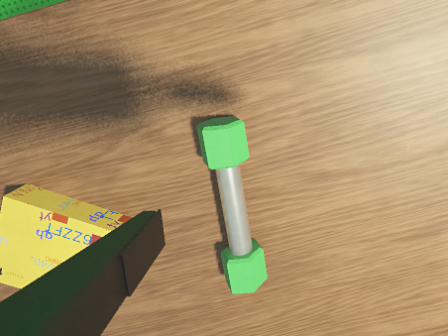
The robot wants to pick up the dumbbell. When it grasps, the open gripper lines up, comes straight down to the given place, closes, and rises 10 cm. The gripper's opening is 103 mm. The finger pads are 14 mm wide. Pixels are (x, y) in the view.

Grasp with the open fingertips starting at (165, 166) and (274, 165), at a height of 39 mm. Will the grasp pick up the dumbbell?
No.
